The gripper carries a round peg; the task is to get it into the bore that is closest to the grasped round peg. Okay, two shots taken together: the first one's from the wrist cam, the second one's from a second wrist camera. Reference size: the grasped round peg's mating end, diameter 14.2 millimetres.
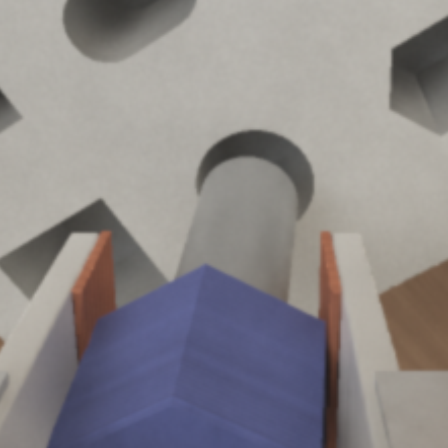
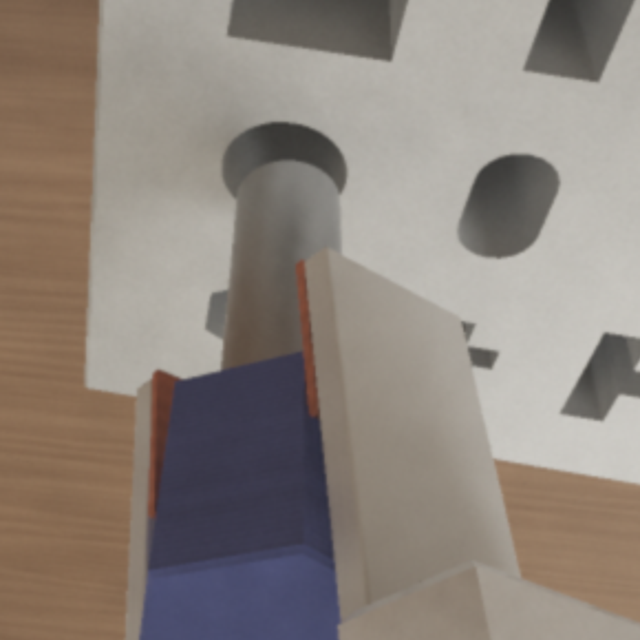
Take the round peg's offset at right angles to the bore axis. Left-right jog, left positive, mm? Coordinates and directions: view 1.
-0.9 mm
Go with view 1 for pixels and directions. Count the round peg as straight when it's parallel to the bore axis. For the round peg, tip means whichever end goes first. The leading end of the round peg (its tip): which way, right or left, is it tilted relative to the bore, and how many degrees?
Right, 4°
